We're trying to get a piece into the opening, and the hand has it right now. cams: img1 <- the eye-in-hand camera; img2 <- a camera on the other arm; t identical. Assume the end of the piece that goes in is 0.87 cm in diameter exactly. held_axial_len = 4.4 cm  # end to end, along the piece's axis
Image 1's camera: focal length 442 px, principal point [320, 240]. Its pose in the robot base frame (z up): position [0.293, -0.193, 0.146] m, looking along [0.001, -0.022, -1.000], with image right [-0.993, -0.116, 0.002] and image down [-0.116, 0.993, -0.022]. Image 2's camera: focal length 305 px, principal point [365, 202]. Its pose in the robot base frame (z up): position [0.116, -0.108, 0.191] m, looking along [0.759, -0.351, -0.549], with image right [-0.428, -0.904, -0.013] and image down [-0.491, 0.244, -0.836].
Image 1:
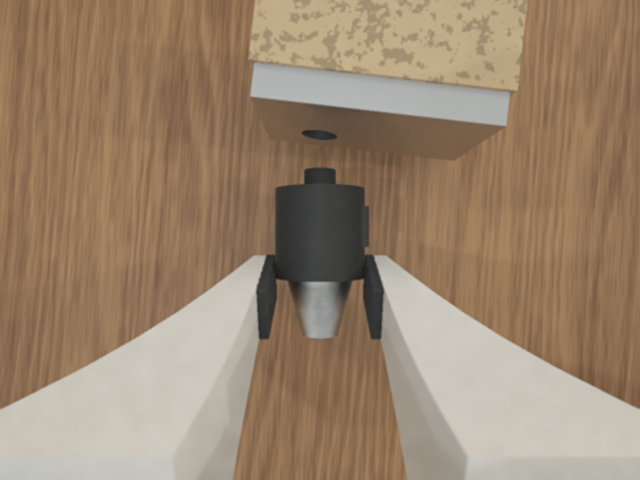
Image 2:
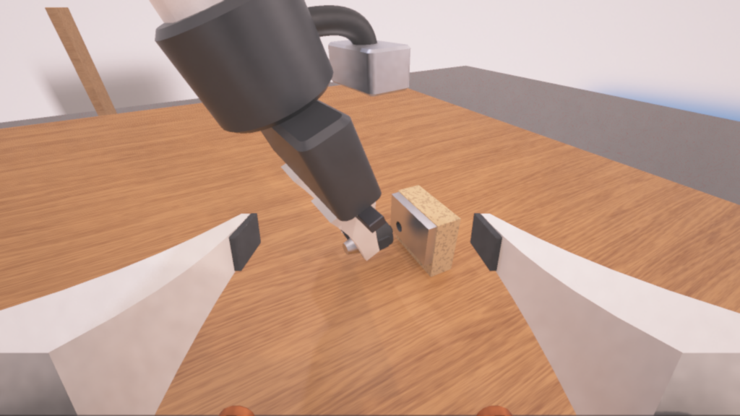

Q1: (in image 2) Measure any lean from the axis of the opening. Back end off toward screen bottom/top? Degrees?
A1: Toward screen bottom, 5.7°
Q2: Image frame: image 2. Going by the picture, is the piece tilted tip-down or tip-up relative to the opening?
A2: tip-up
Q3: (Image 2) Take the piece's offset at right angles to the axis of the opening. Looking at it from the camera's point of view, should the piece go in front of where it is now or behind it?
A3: behind
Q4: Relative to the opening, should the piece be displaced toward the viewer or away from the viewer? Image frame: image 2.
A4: Away from the viewer
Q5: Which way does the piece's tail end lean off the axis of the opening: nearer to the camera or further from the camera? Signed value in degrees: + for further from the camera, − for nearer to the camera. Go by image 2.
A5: -3.8
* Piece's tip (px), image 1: [320, 169]
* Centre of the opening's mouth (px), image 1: [319, 135]
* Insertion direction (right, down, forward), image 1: [0.12, -0.99, 0.02]
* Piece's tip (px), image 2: [390, 229]
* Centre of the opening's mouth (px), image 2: [398, 226]
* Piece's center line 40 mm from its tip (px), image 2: [349, 247]
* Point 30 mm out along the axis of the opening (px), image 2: [368, 236]
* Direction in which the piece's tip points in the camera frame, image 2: [0.85, -0.32, 0.42]
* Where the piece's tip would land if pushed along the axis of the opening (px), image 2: [399, 226]
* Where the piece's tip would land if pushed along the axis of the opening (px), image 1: [324, 134]
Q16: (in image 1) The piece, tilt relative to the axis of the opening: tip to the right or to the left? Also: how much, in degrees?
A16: Left, 6.7°
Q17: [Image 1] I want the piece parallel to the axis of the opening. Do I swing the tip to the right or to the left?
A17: Right
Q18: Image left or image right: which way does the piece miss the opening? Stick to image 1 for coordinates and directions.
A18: Image right
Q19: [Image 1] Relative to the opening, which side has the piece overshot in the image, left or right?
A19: Right
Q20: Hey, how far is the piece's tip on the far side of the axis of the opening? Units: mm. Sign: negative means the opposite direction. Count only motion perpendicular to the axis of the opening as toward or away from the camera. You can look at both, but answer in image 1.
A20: -1
